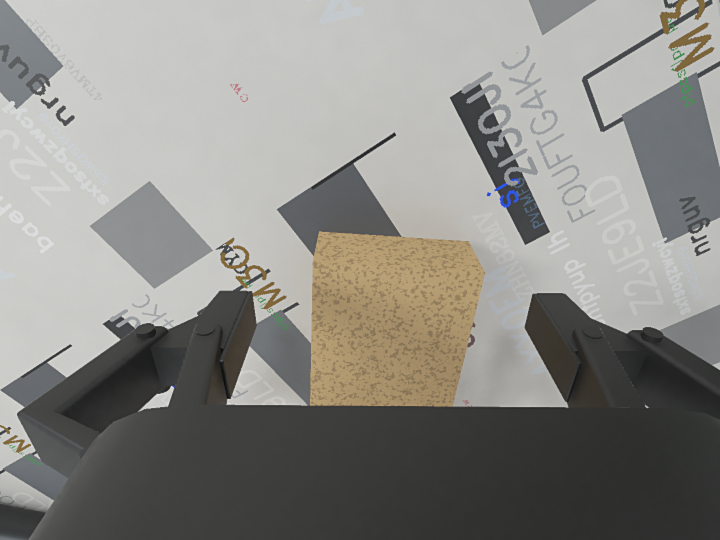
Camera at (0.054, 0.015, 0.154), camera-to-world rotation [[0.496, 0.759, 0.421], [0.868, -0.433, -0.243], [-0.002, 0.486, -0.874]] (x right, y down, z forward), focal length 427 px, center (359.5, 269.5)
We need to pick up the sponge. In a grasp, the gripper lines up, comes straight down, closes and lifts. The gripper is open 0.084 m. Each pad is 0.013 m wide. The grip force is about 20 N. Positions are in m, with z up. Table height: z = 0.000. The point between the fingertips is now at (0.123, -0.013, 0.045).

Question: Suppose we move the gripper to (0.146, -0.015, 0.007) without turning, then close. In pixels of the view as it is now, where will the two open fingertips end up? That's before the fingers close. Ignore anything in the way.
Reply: (305, 297) and (510, 298)

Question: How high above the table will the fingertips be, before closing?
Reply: 0.007 m

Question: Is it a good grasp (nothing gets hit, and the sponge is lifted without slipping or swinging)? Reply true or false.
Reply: true
